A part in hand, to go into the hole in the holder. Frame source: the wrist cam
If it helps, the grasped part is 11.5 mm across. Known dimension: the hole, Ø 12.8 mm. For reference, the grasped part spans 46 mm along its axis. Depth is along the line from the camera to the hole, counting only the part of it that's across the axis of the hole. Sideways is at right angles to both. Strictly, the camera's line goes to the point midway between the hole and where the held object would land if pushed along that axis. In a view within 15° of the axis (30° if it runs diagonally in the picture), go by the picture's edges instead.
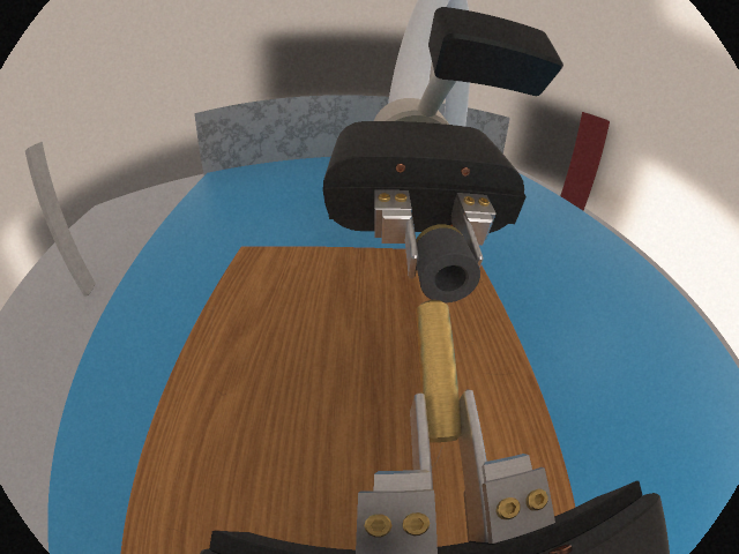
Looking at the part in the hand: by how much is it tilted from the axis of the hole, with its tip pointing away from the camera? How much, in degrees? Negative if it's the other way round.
-18
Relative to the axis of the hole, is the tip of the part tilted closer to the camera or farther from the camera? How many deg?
closer, 18°
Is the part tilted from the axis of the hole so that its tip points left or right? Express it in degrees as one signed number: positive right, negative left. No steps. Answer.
6
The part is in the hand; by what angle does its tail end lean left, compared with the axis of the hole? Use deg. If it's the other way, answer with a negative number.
6
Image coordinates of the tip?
[431, 305]
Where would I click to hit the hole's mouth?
[451, 280]
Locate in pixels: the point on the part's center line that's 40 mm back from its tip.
[441, 422]
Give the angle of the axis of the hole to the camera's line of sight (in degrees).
41°
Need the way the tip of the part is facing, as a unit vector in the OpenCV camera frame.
[0.01, -0.83, 0.55]
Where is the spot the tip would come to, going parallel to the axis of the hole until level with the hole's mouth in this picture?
[426, 283]
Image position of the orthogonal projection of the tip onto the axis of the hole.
[458, 302]
